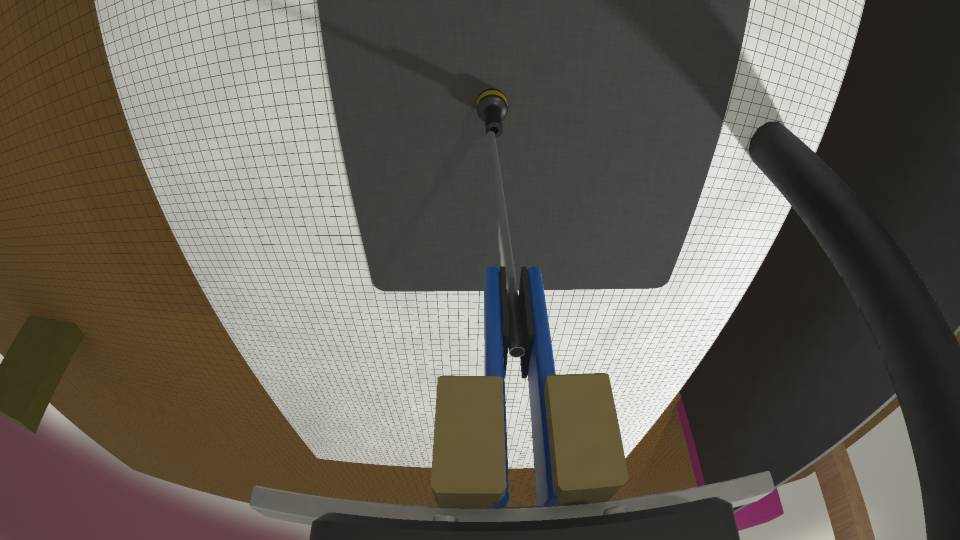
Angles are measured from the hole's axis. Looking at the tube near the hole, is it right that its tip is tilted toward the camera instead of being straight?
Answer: No
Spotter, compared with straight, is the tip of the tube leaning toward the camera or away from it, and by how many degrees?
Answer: Away from the camera, 4°
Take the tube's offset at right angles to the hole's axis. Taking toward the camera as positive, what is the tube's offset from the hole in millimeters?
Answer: -1 mm
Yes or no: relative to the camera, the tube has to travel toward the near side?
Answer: Yes
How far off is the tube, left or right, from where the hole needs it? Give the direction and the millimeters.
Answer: 2 mm left
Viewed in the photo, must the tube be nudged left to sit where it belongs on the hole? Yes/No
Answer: No
